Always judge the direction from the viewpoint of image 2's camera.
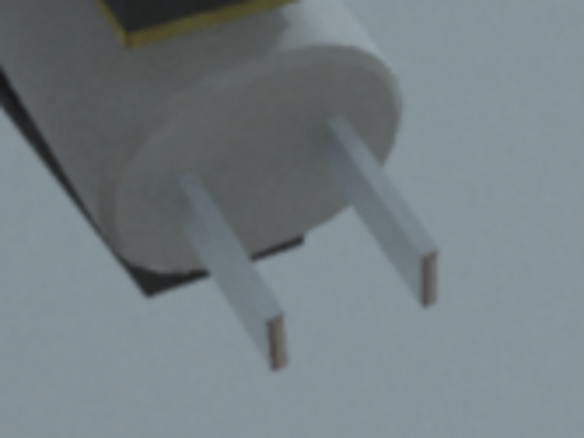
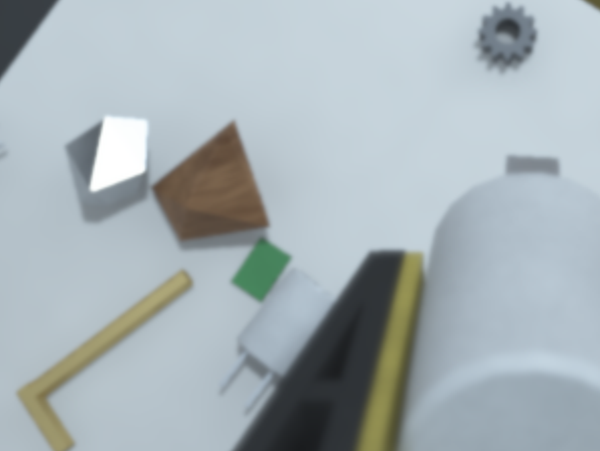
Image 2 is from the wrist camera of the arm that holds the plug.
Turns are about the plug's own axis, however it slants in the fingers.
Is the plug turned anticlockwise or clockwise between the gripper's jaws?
Clockwise
